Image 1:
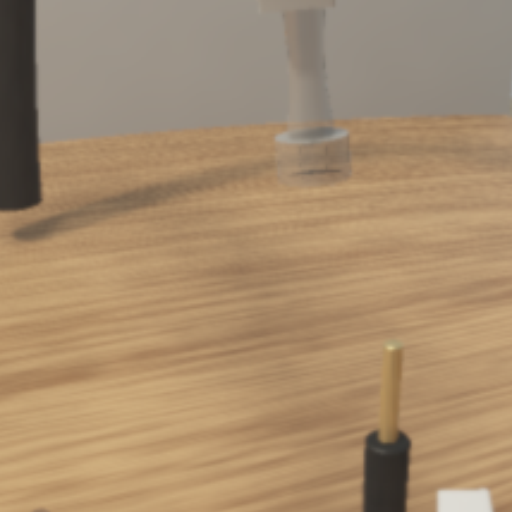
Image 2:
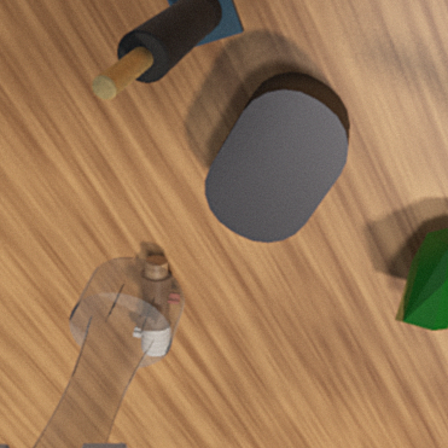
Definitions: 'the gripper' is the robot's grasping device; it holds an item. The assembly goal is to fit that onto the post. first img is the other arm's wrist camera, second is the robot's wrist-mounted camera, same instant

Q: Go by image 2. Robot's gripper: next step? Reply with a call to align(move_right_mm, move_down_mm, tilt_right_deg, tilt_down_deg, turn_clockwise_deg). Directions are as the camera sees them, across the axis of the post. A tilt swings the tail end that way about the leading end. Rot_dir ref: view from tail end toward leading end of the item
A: align(-16.3, -20.9, 0, -6, 0)
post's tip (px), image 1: (393, 343)
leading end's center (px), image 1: (315, 178)
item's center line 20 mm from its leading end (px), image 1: (307, 81)
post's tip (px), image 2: (103, 88)
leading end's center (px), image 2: (137, 294)
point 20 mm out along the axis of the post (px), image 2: (65, 118)
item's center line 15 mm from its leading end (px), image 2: (109, 359)
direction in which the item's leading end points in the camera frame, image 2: [-0.01, -0.61, 0.79]
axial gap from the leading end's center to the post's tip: 45.3 mm
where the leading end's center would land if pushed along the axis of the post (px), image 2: (198, 185)
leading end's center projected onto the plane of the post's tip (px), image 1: (310, 375)
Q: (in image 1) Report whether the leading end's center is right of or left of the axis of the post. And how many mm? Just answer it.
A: 19.2 mm left
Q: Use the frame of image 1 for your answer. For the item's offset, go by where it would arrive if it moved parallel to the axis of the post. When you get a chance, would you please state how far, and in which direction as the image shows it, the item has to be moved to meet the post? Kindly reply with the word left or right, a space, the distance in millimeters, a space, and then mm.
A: right 19.2 mm
